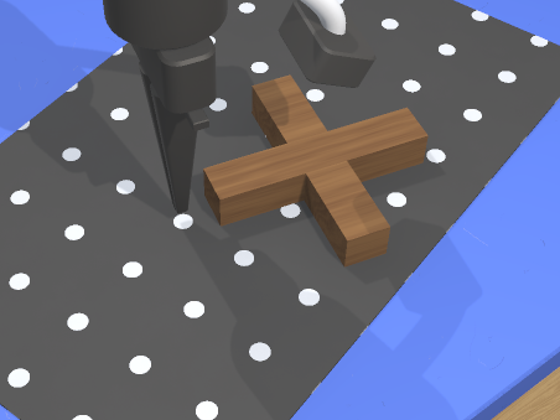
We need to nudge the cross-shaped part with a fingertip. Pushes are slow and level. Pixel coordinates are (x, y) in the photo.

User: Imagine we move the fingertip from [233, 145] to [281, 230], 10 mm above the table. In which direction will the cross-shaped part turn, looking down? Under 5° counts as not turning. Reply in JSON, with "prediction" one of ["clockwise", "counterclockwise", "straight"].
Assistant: {"prediction": "counterclockwise"}
